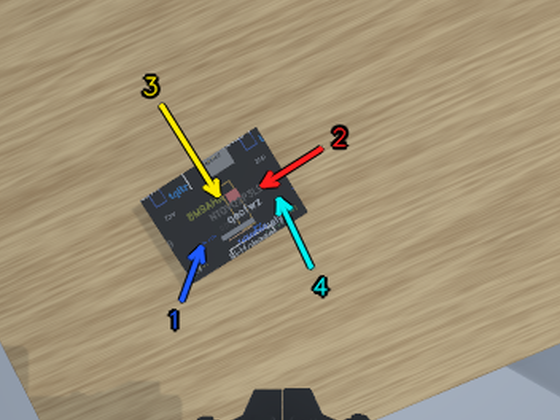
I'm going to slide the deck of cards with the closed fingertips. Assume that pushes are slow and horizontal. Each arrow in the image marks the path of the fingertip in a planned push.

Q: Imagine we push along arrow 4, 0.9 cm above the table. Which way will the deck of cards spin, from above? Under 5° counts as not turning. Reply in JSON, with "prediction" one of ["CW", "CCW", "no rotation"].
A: {"prediction": "CCW"}
